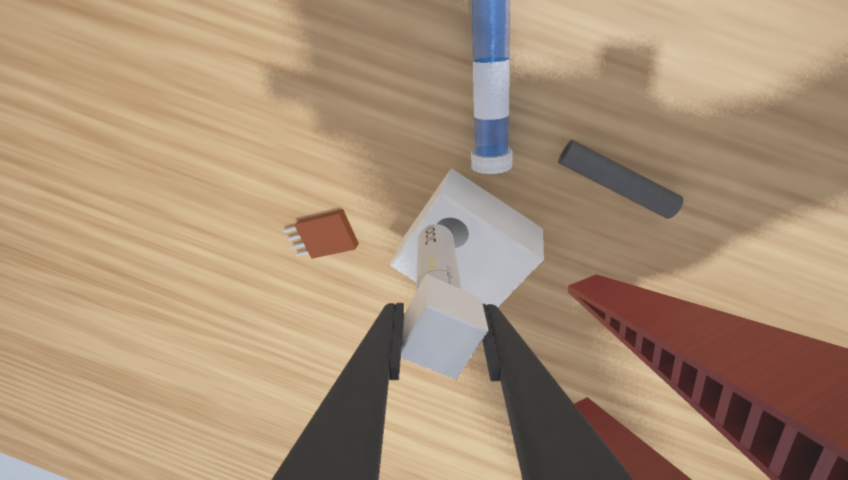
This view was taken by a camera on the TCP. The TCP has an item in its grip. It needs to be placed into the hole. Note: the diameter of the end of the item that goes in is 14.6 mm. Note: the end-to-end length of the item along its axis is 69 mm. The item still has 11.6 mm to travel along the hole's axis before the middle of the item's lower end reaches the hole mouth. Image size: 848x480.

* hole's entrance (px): [451, 233]
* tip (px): [435, 241]
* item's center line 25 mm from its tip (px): [437, 269]
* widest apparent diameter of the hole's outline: 35 px
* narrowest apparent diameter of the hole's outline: 30 px
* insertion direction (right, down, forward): [0.21, -0.49, 0.85]
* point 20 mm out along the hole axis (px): [443, 257]
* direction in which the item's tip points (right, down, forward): [0.00, -0.39, 0.92]
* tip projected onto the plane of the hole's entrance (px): [440, 227]
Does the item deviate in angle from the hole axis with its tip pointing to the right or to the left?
left
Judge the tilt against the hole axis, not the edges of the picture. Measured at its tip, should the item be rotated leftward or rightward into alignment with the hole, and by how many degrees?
Rightward, 10°
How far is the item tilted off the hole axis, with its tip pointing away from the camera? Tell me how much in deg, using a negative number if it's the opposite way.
10
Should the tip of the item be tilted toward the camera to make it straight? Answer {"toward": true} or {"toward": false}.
{"toward": true}
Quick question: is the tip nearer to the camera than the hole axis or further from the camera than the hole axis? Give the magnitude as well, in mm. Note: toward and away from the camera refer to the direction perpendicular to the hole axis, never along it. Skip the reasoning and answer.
nearer, 0.7 mm
